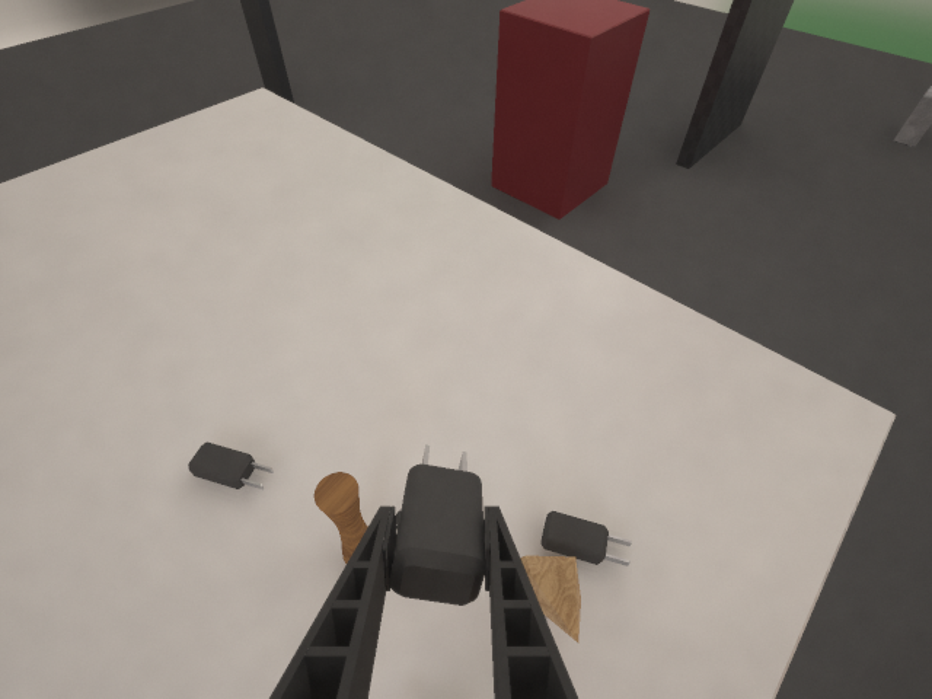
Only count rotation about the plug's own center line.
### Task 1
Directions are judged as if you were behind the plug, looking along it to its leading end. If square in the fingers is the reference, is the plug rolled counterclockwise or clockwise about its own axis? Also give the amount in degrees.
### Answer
12° clockwise
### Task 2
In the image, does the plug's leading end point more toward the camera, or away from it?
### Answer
away
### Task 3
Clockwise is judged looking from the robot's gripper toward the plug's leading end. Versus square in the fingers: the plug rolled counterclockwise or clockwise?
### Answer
clockwise
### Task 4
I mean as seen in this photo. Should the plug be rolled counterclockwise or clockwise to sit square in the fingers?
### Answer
counterclockwise
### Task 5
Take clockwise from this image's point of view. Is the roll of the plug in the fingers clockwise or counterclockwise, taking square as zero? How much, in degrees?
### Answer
12° clockwise
